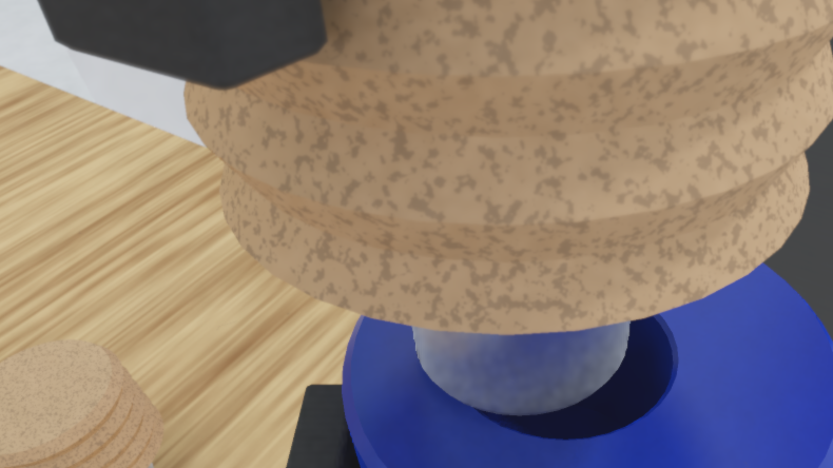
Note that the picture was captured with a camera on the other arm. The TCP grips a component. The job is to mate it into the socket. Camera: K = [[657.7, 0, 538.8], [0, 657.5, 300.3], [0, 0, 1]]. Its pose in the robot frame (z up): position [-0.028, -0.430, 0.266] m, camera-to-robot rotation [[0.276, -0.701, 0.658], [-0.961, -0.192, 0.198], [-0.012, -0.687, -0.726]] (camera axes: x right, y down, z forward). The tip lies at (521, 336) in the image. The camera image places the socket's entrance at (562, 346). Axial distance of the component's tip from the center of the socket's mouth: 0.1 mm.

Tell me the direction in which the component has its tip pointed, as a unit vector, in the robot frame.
[-0.09, -0.01, -1.00]
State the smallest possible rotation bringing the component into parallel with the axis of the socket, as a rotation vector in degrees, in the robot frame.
[0, 0, 0]
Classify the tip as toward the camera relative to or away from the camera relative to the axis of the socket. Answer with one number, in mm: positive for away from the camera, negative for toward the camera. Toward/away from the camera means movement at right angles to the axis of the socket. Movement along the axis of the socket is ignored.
1.6
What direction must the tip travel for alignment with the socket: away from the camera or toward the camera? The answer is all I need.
toward
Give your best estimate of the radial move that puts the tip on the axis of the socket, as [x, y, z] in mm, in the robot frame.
[-0.1, -5.4, 0.1]
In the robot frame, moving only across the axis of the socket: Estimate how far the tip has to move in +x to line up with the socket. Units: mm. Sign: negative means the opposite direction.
-0.1
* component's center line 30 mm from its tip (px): (516, 118)
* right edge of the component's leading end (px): (621, 337)
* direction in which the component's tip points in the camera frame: [0.00, 0.75, 0.66]
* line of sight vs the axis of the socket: 45°
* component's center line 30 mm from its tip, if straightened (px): (516, 118)
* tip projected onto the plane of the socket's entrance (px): (521, 337)
